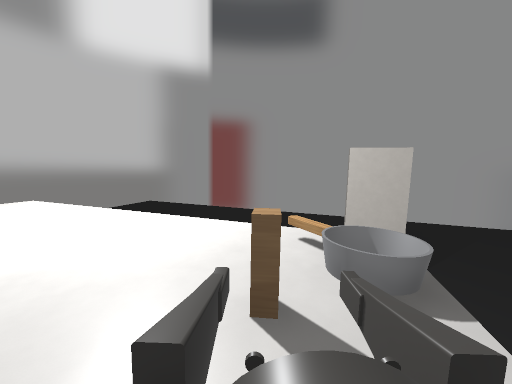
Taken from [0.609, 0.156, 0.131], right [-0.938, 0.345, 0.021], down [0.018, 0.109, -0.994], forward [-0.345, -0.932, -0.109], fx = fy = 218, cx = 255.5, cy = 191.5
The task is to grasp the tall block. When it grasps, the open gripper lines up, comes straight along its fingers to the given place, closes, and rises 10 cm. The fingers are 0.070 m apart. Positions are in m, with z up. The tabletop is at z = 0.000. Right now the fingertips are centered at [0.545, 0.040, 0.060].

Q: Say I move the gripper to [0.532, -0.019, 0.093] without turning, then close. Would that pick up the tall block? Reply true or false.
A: true

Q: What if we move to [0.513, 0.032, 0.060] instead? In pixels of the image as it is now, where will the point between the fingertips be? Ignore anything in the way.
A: [319, 269]

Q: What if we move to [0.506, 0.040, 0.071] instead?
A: [335, 257]

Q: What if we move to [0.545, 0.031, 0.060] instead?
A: [278, 275]

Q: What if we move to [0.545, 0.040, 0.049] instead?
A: [283, 298]

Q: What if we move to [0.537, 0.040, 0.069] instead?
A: [295, 266]

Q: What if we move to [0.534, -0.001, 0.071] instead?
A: [273, 242]

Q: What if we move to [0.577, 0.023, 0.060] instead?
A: [229, 276]

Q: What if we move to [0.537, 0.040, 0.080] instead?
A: [297, 249]
